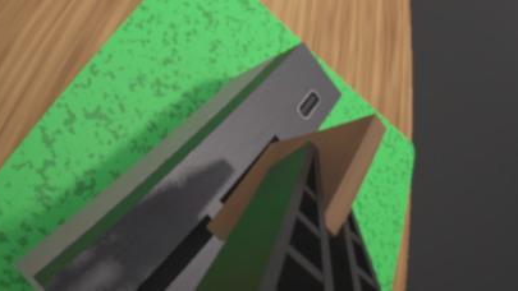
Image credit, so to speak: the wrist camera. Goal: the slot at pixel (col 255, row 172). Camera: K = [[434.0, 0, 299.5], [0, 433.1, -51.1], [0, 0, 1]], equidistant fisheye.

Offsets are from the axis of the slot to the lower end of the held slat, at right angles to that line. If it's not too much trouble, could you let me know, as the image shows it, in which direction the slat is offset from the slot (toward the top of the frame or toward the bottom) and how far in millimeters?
Toward the bottom of the frame, 6 mm
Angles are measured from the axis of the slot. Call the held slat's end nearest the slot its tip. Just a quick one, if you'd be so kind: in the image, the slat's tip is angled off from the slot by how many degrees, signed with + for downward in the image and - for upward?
-2°
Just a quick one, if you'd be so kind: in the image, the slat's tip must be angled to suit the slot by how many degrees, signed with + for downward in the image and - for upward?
+2°
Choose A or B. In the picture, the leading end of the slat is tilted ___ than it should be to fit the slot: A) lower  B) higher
B
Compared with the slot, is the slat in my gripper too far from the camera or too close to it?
It's too close to the camera.
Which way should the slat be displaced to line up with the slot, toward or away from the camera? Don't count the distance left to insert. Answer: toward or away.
away
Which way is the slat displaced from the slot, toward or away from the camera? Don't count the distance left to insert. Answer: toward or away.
toward
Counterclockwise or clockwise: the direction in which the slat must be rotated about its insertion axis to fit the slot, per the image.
clockwise
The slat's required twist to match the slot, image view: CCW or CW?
CW
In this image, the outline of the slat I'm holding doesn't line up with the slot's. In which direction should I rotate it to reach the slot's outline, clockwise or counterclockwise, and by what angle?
Clockwise, 3°.
